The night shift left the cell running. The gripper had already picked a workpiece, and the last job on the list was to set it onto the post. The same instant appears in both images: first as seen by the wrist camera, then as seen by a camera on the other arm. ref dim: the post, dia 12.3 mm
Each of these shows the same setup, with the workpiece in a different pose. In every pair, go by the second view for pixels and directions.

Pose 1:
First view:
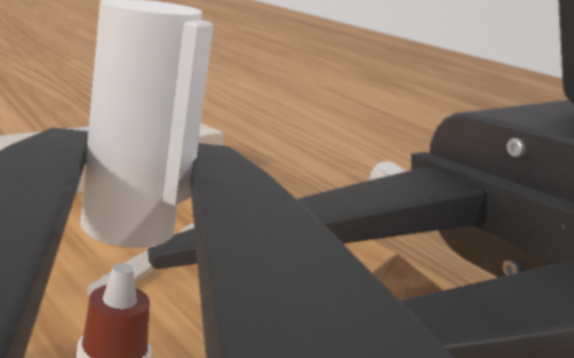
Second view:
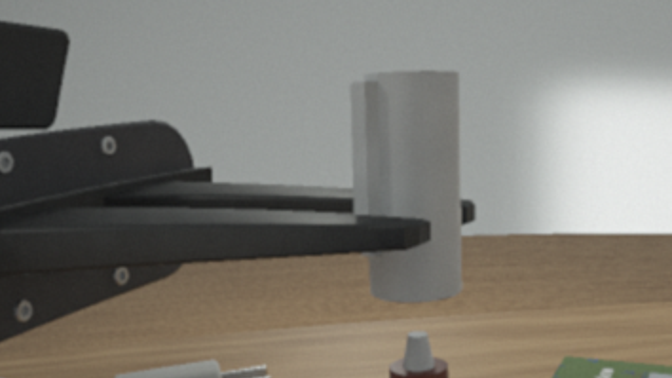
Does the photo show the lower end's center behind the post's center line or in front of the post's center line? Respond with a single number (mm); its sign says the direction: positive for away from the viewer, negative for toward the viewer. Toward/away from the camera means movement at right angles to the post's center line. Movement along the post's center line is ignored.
0.0
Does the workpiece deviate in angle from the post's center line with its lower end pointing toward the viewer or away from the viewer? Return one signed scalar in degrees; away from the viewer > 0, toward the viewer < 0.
0
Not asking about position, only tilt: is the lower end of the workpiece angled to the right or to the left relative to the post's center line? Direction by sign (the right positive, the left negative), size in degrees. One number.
0
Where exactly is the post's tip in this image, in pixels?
(417, 333)
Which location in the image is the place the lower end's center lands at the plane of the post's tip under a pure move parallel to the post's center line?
(417, 333)

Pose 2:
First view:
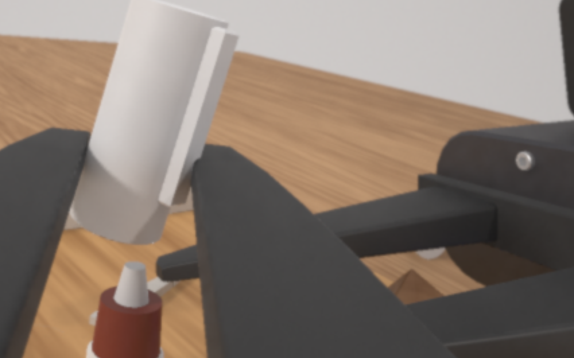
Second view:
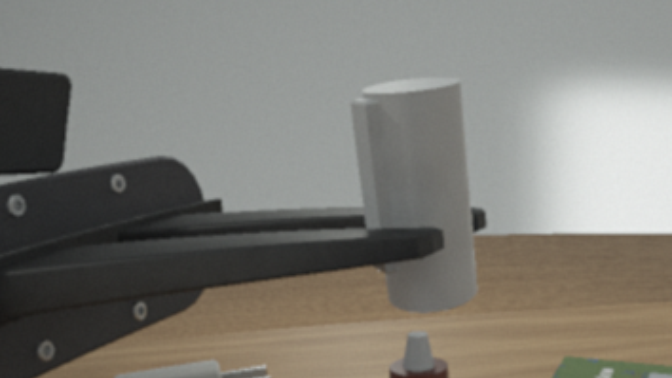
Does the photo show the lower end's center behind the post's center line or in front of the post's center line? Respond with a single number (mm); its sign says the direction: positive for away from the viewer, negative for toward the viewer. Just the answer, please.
3.3
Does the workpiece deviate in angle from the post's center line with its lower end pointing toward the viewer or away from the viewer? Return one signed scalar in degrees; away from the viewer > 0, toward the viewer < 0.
10
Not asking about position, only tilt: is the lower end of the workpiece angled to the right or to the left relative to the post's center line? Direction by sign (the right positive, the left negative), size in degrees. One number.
5
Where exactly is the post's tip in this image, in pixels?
(417, 333)
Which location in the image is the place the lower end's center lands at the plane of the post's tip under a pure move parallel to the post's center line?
(433, 328)

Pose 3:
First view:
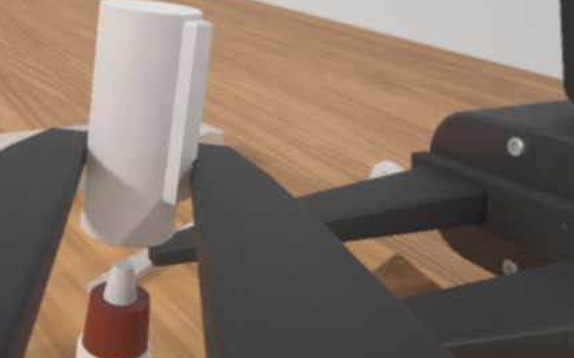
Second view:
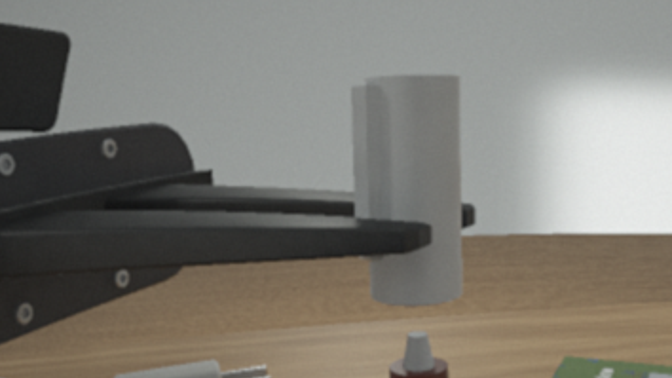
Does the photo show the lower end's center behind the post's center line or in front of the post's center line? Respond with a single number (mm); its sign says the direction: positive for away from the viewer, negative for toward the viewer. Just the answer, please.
0.1
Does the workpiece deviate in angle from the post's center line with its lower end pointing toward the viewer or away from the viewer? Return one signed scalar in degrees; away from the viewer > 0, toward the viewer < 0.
0
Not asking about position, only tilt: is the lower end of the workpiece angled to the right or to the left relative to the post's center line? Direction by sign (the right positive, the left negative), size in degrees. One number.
0
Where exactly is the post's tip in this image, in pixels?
(417, 333)
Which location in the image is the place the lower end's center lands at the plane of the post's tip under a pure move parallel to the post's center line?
(417, 333)

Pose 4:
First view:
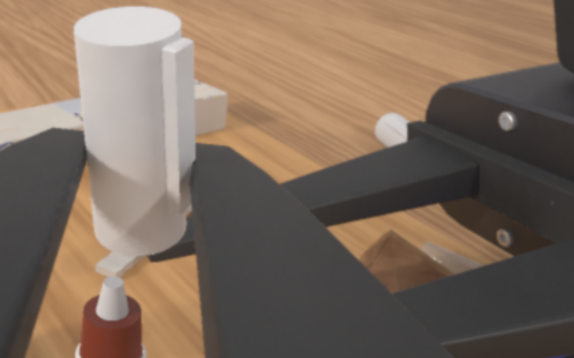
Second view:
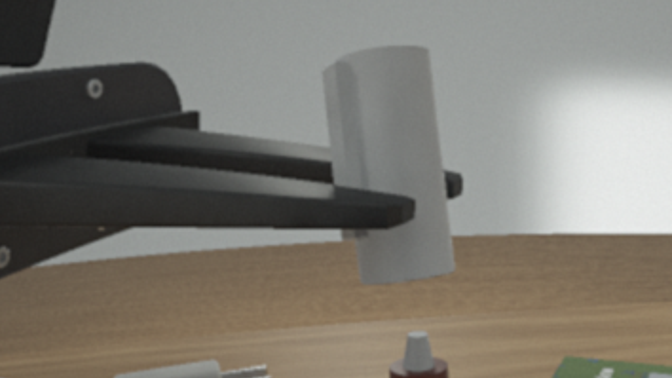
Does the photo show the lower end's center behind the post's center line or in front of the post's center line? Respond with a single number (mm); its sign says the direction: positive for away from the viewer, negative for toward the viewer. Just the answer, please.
-4.4
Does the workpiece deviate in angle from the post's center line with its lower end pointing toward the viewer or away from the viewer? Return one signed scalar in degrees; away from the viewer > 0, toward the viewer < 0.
-8
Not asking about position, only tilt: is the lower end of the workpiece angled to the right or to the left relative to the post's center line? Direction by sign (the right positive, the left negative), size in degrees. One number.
5
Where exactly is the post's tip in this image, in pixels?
(417, 333)
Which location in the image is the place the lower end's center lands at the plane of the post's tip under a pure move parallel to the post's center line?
(410, 341)
